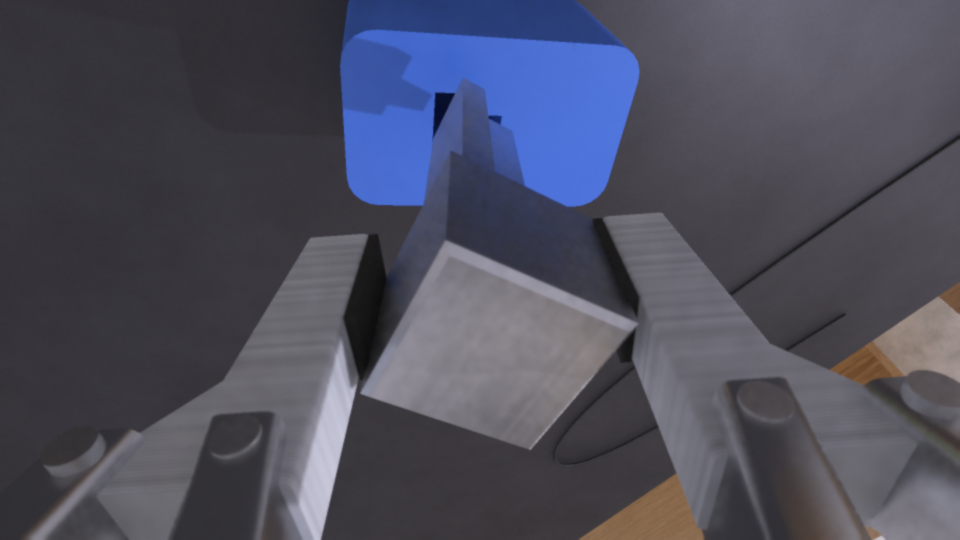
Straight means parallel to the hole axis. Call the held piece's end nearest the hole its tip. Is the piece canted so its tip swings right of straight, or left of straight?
Right

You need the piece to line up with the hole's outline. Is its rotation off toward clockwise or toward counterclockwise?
It's off toward clockwise.

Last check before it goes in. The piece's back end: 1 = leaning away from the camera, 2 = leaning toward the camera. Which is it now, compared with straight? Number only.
2

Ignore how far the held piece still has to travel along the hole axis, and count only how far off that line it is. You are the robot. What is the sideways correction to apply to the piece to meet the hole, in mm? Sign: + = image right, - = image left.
-3.2 mm

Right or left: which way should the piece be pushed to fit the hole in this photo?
It should be pushed to the left.

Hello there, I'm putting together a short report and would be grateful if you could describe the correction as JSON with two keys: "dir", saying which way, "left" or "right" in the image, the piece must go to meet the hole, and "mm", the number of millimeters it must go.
{"dir": "left", "mm": 3.2}

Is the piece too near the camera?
Yes

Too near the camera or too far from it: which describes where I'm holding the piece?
Too near the camera.
